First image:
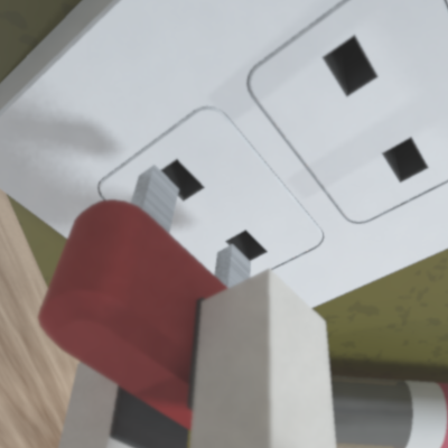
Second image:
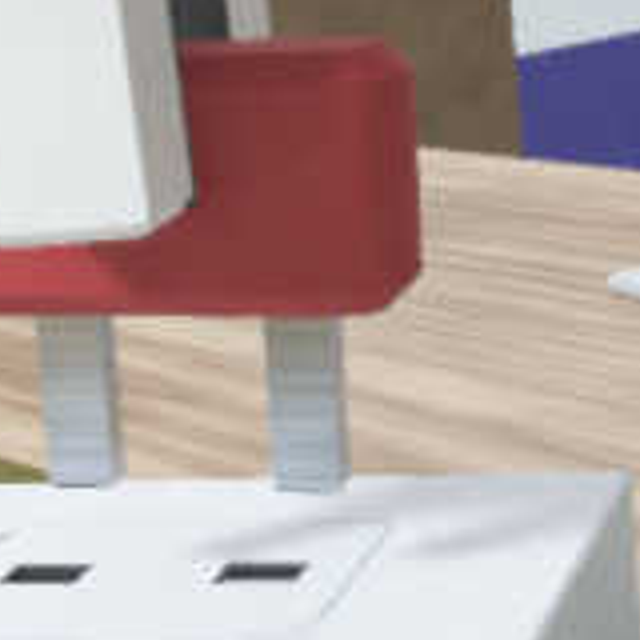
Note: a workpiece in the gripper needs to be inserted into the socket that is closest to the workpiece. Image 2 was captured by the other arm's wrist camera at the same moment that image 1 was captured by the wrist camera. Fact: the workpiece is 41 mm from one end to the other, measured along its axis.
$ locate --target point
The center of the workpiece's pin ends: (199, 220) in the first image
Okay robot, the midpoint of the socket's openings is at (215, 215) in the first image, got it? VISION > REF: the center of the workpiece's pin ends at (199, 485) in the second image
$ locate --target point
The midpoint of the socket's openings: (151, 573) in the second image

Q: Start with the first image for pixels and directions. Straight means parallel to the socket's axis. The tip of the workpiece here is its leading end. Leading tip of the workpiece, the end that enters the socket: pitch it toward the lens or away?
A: Toward the lens

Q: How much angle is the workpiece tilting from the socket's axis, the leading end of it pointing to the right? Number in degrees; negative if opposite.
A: +2

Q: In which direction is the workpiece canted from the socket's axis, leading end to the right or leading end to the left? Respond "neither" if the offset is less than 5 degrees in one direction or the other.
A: neither

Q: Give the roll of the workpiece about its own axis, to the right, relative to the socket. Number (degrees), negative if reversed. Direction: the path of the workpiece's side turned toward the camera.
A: 0

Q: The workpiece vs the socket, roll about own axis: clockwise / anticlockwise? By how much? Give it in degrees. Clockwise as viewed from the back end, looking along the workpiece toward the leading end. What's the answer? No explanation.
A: 0 degrees

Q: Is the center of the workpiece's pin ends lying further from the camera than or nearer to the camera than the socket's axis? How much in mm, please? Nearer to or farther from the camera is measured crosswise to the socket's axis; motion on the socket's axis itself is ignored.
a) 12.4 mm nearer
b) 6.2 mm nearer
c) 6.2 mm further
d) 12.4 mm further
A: b

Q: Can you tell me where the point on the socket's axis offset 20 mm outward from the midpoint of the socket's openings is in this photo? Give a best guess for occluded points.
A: (208, 284)

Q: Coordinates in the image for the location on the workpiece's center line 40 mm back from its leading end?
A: (170, 392)

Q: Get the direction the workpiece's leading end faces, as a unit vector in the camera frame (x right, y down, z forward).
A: [0.04, -0.79, 0.61]

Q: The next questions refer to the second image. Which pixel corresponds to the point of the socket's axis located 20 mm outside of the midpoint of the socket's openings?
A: (127, 371)

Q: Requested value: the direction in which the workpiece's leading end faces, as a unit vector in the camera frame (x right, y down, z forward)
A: [0.08, 0.95, 0.32]

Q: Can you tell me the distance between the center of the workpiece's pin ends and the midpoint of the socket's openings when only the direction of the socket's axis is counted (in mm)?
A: 9.3 mm

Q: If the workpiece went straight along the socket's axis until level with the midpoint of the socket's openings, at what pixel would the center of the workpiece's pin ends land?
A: (209, 580)

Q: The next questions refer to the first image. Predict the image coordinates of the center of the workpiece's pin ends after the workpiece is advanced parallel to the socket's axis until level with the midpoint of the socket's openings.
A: (203, 190)
